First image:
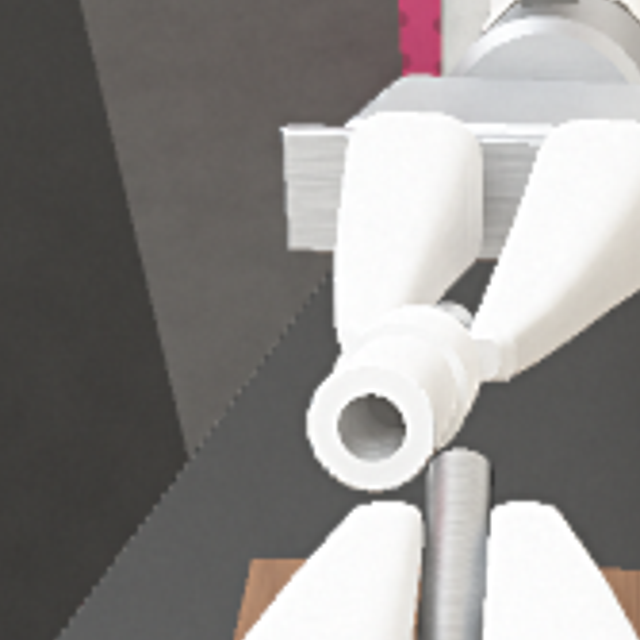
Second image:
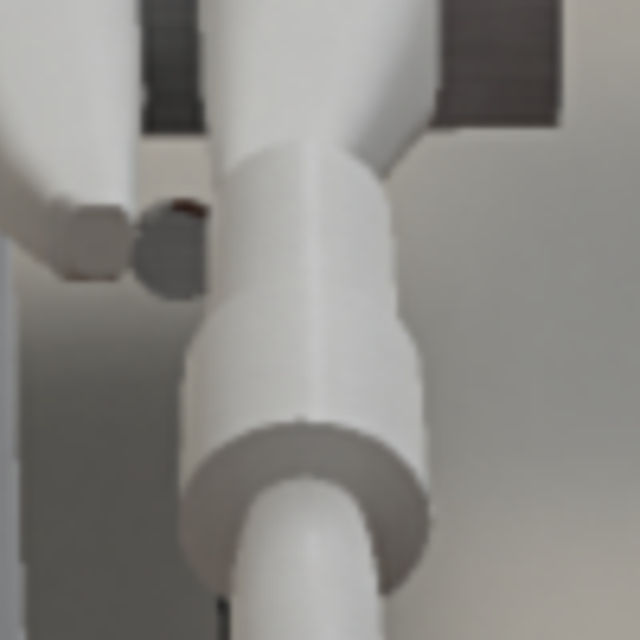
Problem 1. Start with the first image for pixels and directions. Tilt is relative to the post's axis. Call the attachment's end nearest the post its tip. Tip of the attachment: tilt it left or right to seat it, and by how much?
Right by 7°
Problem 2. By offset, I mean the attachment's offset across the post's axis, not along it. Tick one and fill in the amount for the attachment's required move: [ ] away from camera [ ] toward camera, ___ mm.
Away from camera, 1.2 mm
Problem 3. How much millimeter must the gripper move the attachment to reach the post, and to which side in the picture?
9.6 mm to the right
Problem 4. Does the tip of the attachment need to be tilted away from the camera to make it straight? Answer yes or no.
yes
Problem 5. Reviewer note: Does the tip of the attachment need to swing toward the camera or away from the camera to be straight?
The tip needs to swing 31° away from the camera.
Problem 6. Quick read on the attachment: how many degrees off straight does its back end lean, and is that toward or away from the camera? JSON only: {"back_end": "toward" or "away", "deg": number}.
{"back_end": "away", "deg": 31}
